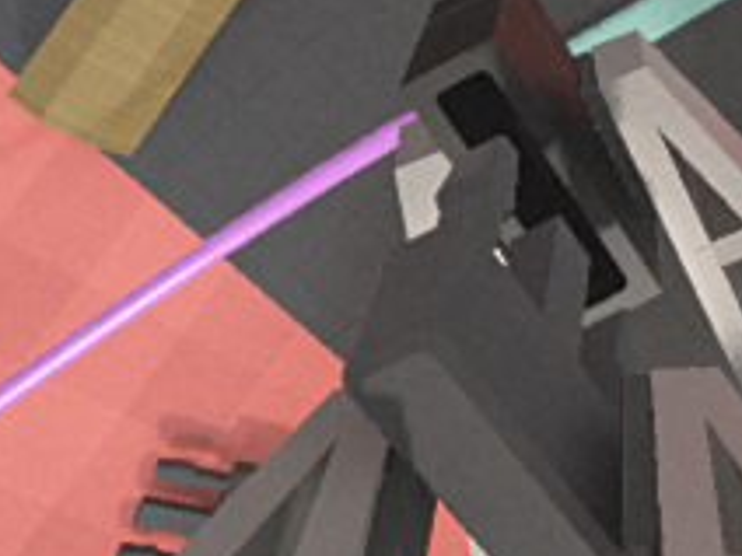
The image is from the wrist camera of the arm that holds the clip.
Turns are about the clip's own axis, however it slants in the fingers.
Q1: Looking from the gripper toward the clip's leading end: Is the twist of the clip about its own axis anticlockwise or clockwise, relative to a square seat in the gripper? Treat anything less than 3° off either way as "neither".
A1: Anticlockwise

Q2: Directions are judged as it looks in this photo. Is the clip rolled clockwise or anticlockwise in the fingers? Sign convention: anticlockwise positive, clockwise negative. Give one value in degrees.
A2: 30

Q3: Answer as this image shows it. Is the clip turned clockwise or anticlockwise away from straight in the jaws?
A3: Anticlockwise
